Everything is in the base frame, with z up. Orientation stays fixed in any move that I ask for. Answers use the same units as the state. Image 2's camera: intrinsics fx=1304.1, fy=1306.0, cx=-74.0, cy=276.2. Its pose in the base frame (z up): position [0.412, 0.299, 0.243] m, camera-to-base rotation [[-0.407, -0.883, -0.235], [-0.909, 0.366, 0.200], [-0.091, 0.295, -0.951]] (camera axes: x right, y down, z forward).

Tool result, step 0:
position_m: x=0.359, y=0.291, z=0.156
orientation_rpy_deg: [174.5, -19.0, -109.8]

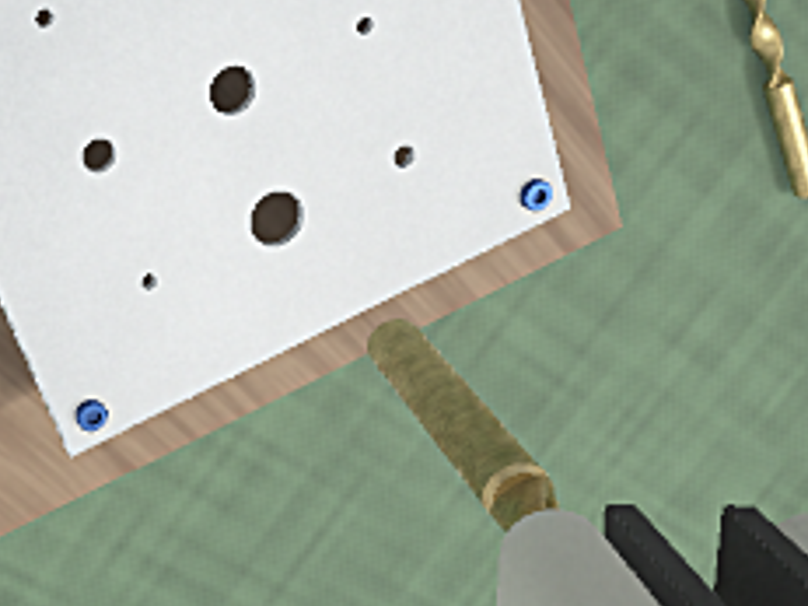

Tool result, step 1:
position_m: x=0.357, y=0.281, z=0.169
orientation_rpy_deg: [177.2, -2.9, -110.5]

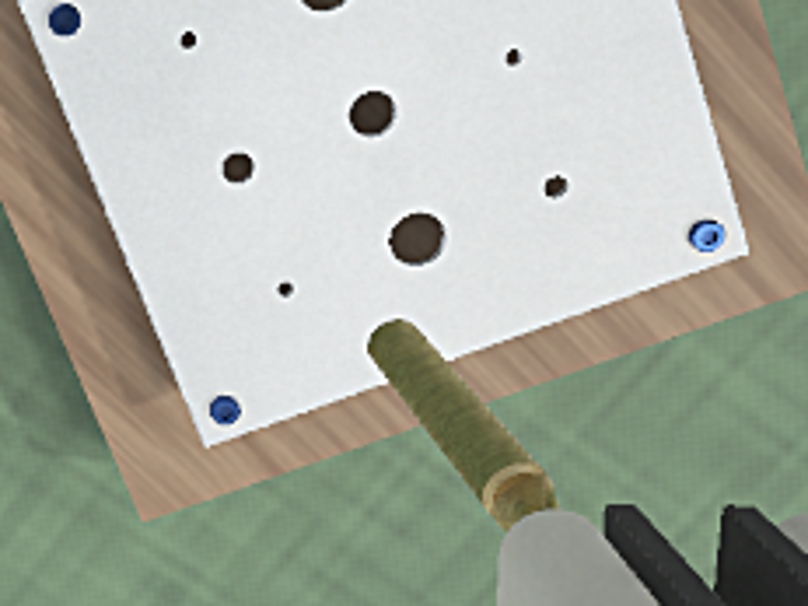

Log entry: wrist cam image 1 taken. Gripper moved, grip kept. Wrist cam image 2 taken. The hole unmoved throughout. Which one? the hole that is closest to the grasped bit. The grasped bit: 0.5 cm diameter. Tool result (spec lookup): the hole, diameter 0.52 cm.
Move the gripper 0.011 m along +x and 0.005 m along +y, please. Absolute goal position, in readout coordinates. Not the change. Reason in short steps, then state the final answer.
Now at x=0.357, y=0.281, z=0.169
Move by x=0.011, y=0.005, z=0.000
x: 0.357 + 0.011 = 0.368
y: 0.281 + 0.005 = 0.286
z: 0.169 + 0.000 = 0.169
So: x=0.368, y=0.286, z=0.169
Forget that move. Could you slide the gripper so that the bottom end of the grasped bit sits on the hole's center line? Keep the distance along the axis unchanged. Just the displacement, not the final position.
x=-0.002, y=0.003, z=0.000
